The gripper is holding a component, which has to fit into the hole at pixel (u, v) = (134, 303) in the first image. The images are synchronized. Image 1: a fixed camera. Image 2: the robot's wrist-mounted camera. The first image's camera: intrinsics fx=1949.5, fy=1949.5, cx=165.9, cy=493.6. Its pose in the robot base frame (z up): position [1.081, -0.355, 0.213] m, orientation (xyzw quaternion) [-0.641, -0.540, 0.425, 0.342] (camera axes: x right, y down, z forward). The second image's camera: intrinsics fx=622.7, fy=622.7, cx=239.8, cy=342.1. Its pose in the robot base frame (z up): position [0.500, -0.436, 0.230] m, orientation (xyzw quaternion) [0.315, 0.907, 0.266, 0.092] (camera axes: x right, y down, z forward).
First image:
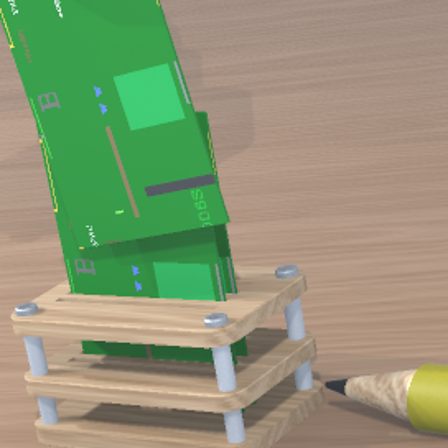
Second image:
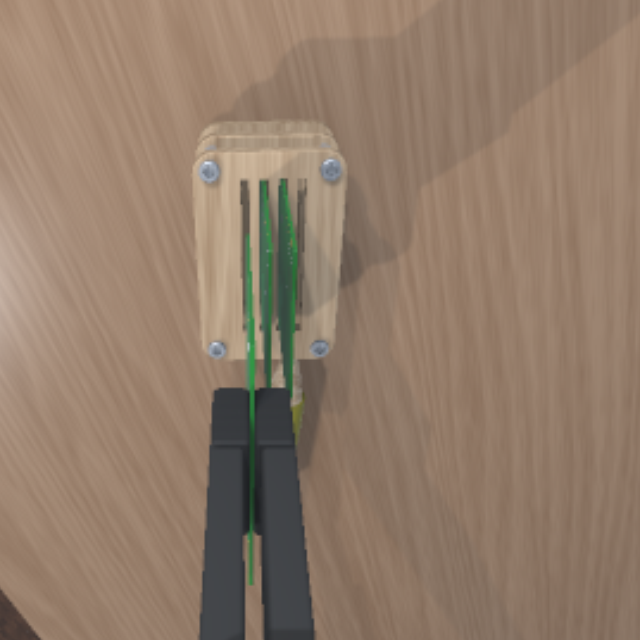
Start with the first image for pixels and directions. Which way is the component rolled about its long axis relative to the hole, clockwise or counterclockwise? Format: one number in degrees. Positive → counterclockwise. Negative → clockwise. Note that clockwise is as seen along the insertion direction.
-1
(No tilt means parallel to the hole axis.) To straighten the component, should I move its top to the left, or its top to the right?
Top to the right
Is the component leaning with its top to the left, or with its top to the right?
Top to the left
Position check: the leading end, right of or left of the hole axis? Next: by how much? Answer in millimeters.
8.5 mm right
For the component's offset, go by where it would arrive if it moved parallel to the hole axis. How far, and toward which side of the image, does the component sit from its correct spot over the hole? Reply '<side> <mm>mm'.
right 8.5mm
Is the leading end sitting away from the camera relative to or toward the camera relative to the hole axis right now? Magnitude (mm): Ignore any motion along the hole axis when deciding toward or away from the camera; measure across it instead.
6.2 mm toward
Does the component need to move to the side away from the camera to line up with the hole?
Yes
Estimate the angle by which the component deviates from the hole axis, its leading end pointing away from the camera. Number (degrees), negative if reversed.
-6
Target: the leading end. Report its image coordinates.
(152, 236)
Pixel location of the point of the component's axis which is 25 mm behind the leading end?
(124, 150)
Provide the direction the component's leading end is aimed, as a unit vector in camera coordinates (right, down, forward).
[0.31, 0.90, 0.30]
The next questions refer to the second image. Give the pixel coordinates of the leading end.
(247, 318)
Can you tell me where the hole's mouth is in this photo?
(245, 261)
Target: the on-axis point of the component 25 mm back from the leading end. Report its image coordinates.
(248, 349)
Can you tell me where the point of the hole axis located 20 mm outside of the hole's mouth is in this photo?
(246, 288)
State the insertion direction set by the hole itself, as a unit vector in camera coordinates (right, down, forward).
[0.00, -0.54, 0.84]
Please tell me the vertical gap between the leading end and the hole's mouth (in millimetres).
20.0
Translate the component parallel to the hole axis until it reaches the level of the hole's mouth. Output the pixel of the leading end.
(247, 288)
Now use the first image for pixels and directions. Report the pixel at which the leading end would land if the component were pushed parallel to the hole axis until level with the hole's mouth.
(165, 304)
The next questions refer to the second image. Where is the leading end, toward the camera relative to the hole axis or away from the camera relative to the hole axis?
away
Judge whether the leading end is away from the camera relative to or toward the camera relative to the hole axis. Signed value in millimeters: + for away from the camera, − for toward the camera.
10.5
